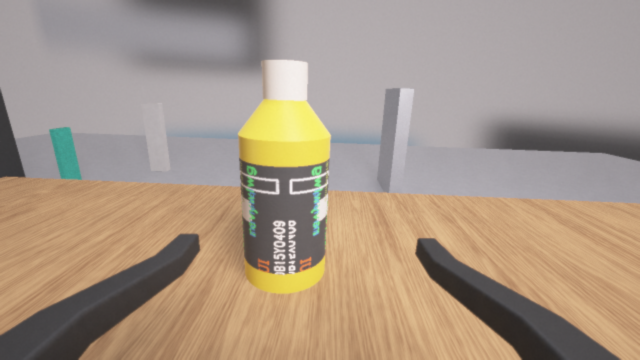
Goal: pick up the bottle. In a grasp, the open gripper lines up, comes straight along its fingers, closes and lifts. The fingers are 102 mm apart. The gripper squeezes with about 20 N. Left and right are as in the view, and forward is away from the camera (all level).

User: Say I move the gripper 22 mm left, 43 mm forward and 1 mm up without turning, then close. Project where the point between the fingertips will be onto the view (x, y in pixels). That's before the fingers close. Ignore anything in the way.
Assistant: (275, 206)

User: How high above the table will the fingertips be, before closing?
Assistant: 61 mm

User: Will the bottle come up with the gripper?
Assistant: No

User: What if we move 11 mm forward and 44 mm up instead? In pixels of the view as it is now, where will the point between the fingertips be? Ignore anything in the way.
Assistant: (312, 149)

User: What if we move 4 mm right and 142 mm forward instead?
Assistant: (319, 167)

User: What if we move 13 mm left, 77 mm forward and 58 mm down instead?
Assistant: (295, 258)

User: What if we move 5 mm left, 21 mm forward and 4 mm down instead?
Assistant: (301, 230)
